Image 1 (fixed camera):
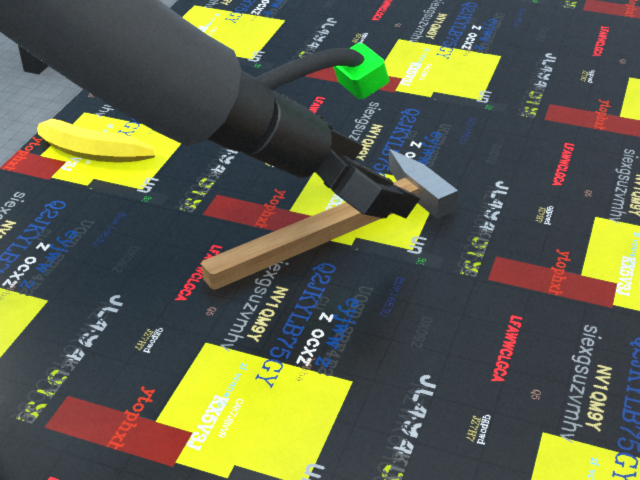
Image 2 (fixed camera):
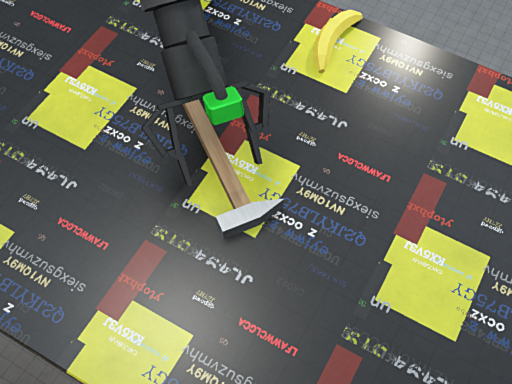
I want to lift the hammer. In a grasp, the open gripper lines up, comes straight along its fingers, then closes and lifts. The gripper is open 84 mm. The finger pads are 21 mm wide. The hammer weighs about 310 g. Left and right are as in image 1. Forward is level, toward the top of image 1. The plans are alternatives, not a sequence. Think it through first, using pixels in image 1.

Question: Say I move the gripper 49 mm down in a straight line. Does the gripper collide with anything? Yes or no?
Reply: Path of the gripper's tip: (382, 179) to (380, 223)
Height above the table: 42 mm to -7 mm
After 34 mm, a finger hits the table at (347, 193).
Answer: Yes

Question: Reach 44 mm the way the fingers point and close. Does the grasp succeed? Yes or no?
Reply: Open fingertips: (387, 171) and (440, 219)
Their height above the table: 14 mm
Way in: clear.
The fingers overlap it by 17 mm from their tips.
Width at the pads: 20 mm
Once gripped, the pads press on it head-on.
Weight: about 310 g
Center of mass: (408, 191)
The pads can hold that.
Answer: Yes

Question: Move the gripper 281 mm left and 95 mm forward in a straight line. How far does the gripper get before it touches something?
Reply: Path of the gripper's tip: (382, 179) to (80, 122)
Height above the table: 42 mm to 42 mm
Nothing is in the way.
Answer: All the way
